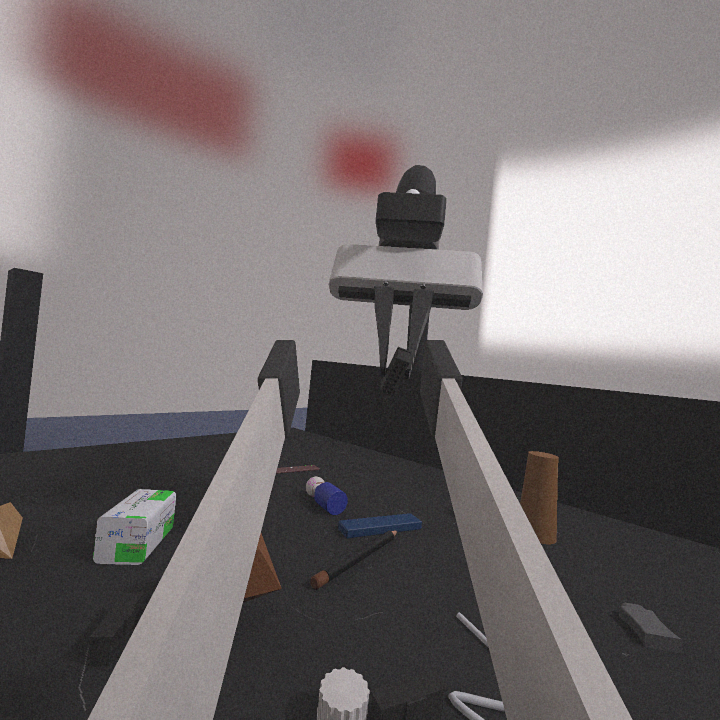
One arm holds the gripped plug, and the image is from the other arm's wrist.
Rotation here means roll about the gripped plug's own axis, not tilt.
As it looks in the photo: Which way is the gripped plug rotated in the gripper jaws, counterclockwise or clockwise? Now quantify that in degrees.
clockwise, 18°
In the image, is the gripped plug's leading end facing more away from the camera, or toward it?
toward
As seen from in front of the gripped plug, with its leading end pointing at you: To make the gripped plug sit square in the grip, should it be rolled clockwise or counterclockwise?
counterclockwise
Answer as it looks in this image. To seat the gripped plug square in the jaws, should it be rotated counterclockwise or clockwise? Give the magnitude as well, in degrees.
counterclockwise, 18°
